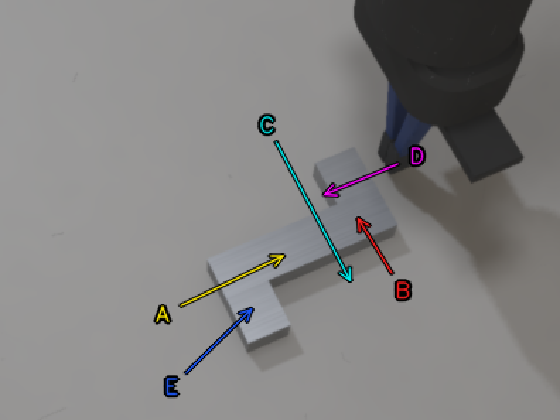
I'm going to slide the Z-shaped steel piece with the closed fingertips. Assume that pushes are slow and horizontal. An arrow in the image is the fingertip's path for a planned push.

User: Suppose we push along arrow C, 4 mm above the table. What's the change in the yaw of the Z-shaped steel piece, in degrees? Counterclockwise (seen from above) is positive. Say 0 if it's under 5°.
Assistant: -38

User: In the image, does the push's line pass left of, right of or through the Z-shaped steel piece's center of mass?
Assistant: Right of it

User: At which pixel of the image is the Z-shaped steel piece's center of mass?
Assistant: (302, 247)

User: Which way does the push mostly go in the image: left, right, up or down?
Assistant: down

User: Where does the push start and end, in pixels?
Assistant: From (276, 142) to (350, 280)
